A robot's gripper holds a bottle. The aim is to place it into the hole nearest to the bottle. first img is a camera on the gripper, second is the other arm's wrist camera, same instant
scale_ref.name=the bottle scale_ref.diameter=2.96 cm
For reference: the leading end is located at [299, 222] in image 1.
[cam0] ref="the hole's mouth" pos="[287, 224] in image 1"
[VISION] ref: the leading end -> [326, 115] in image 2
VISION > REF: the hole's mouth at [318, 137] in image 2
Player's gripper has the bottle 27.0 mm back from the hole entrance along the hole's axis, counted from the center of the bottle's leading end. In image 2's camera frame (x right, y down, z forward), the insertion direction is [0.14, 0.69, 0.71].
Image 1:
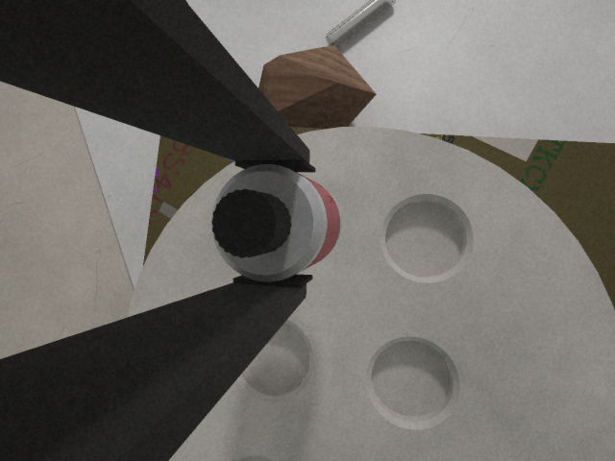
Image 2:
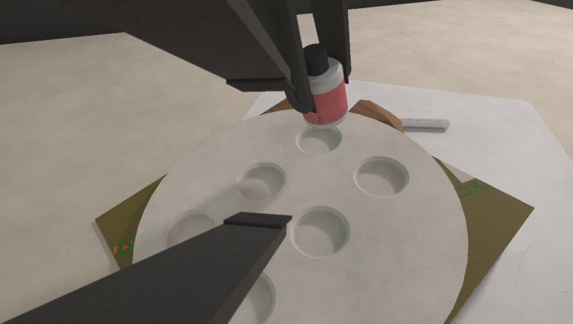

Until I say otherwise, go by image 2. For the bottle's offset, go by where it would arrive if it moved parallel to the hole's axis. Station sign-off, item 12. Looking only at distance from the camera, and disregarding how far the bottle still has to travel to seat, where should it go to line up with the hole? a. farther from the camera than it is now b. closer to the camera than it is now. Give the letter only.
a

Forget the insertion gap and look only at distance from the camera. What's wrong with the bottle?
Too close to the camera.

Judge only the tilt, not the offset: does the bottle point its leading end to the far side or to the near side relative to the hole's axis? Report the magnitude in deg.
2° to the far side

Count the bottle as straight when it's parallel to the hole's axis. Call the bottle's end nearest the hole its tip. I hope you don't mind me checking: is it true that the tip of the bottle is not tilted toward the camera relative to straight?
Yes

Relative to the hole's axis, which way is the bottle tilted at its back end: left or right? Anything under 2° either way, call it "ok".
left

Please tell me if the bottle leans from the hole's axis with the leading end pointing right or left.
right

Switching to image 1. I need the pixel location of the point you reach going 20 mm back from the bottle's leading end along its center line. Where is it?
[282, 223]

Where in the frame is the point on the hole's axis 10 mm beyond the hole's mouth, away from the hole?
[281, 222]

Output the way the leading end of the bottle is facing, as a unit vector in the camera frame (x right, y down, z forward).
[0.23, -0.03, 0.97]

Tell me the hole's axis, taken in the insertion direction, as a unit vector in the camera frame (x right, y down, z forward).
[0.17, 0.07, 0.98]

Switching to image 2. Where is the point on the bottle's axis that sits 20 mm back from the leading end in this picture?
[321, 91]

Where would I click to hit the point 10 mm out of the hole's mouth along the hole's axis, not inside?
[317, 127]

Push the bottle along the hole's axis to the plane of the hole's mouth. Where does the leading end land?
[328, 144]

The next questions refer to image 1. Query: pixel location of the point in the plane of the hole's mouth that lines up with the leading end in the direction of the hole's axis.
[311, 229]

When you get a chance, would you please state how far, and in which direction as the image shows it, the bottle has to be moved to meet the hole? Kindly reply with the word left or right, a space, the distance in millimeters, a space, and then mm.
left 10.4 mm

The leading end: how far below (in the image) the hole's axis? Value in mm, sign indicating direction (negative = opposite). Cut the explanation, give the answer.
2.1

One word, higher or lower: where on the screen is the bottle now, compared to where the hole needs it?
lower
